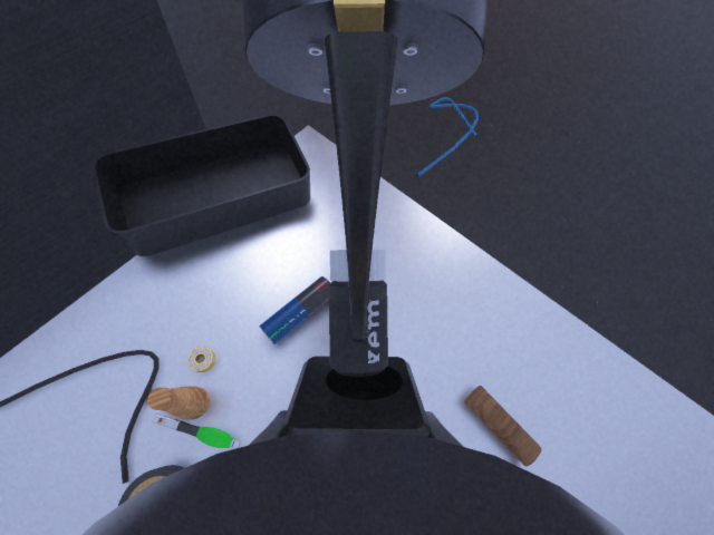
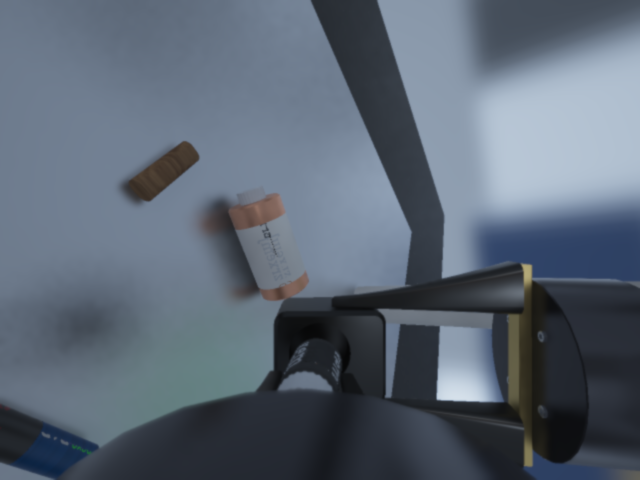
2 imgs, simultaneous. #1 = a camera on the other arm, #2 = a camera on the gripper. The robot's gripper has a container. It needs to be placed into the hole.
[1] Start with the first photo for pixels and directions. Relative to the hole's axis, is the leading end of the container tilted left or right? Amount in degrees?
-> Right, 1 degree

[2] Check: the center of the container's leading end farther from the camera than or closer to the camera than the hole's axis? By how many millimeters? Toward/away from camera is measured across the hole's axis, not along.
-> Farther, 1 mm

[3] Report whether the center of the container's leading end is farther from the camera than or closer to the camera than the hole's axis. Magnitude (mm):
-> Farther, 1 mm

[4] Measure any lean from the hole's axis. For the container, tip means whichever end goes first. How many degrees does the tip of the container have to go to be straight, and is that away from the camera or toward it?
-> 9°, away from the camera
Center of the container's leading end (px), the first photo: [359, 368]
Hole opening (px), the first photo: [364, 378]
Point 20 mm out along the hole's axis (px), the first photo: [364, 332]
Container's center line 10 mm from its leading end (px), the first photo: [358, 344]
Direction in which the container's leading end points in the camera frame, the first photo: [0.01, 1.00, 0.02]
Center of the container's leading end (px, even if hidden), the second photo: [317, 361]
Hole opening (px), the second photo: [319, 353]
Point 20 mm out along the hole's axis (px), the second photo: [321, 370]
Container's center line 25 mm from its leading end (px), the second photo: [310, 386]
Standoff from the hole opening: 4 mm
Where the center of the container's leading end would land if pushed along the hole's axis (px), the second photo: [317, 358]
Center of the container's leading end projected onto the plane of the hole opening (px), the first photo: [358, 377]

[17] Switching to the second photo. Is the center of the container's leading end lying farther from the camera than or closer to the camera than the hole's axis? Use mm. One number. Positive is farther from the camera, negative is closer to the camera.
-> 2

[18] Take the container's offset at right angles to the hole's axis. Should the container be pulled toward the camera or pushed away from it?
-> pulled
